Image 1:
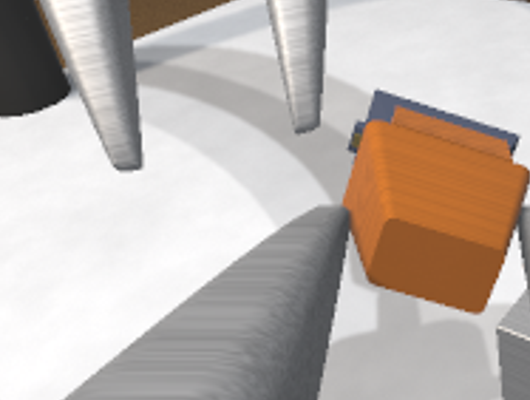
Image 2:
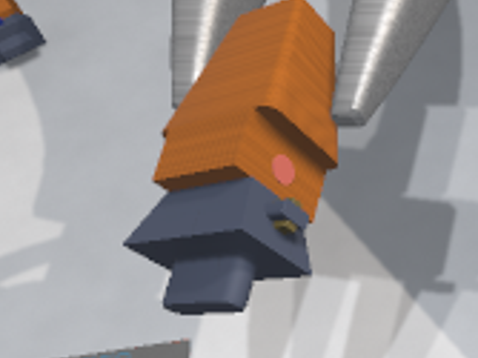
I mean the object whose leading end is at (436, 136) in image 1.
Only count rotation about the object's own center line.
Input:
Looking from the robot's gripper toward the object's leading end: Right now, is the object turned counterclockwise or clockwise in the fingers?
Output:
clockwise
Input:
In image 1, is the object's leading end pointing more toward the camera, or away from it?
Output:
away
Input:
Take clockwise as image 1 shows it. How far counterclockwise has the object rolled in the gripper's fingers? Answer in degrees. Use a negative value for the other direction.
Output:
-18
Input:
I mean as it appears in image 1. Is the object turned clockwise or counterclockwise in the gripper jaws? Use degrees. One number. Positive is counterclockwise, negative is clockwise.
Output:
-18
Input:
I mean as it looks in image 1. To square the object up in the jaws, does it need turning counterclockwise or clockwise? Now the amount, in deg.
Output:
counterclockwise, 18°
